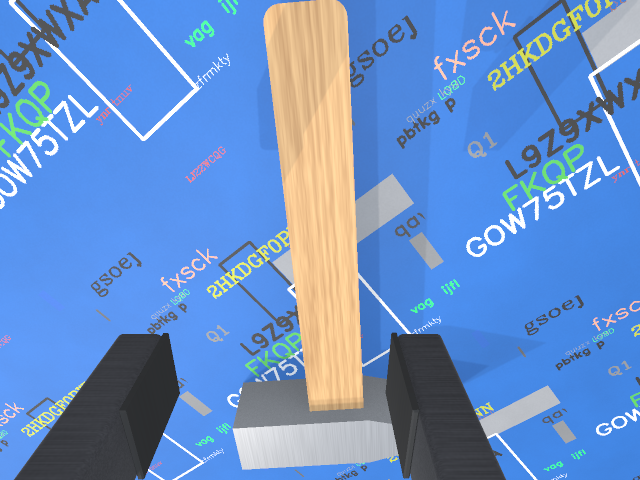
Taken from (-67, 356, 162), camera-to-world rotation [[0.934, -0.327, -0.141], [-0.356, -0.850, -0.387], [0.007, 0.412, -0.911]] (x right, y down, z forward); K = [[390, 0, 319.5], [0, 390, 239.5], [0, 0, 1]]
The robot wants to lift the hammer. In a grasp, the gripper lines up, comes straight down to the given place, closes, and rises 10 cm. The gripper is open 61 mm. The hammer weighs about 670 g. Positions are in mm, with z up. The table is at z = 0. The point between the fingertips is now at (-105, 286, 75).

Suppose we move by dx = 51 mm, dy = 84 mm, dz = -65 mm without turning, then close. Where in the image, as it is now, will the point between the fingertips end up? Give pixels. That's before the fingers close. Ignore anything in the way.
(339, 1)

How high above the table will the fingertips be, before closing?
10 mm

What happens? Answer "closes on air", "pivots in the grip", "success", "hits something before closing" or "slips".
pivots in the grip

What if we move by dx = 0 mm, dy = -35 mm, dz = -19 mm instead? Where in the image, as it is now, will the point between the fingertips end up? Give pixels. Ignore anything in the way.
(324, 396)

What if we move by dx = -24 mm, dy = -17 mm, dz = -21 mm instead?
(243, 377)

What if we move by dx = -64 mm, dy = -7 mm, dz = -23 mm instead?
(135, 382)

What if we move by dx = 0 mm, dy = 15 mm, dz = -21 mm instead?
(269, 285)

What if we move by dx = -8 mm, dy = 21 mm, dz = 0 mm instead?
(225, 315)
